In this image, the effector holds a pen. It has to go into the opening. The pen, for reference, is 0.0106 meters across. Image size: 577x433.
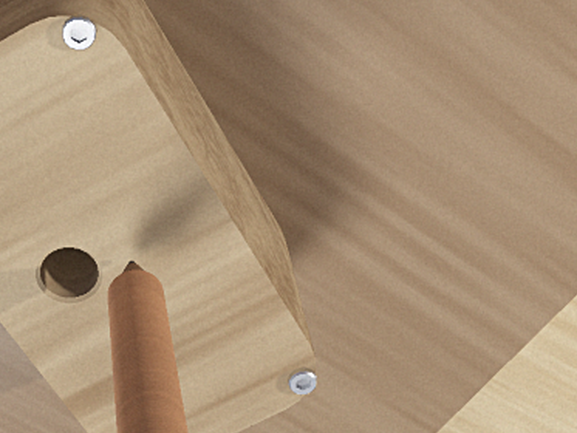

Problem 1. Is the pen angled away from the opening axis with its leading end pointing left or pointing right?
Left

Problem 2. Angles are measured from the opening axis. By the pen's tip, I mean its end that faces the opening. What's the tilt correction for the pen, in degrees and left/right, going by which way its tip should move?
2.9° right

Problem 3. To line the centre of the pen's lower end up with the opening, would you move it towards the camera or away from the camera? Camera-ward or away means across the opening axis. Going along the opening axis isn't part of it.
Away

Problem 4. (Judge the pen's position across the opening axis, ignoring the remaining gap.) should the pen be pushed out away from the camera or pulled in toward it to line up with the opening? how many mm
pushed out away from the camera, 5.1 mm

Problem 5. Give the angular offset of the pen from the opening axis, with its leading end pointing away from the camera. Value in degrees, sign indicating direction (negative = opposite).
4.2

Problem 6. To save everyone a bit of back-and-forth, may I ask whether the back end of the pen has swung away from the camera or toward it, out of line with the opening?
Toward

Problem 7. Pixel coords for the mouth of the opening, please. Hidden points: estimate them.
[69, 274]

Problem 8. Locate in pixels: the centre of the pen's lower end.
[131, 262]

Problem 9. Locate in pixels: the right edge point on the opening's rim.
[98, 276]

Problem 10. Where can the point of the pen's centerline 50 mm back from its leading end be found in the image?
[148, 402]

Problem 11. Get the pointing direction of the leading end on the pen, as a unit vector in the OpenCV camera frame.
[-0.11, -0.40, 0.91]

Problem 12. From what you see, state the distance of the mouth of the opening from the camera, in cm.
22.3 cm

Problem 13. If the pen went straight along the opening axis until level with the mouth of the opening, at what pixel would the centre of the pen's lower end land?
[131, 256]

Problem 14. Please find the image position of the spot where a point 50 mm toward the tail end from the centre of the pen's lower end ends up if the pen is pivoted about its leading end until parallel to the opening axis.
[131, 420]
